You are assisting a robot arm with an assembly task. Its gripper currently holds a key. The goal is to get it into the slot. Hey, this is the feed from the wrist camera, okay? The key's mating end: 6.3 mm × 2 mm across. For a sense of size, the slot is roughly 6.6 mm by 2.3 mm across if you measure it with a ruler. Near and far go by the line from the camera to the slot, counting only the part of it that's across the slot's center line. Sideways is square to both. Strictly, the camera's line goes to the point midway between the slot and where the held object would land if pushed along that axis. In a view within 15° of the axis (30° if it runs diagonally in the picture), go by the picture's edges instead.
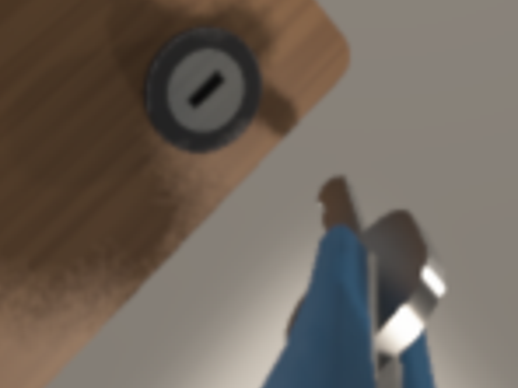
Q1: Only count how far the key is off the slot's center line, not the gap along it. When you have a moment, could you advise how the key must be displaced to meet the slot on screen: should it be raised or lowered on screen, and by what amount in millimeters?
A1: Raised, 3 mm
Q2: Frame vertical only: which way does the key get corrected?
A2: Toward the top
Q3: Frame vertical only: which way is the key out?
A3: Toward the bottom
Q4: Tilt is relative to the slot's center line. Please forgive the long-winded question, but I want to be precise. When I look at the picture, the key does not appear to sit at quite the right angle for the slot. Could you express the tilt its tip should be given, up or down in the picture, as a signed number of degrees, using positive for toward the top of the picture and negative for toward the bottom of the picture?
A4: -15°
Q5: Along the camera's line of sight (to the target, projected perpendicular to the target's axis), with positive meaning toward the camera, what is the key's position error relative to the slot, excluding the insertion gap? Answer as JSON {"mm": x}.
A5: {"mm": -22}
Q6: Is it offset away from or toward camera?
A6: Away
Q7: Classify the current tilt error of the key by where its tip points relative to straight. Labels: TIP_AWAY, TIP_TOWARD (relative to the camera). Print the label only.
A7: TIP_AWAY
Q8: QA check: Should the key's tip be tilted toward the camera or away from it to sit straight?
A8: The tip should be tilted 5° toward the camera.
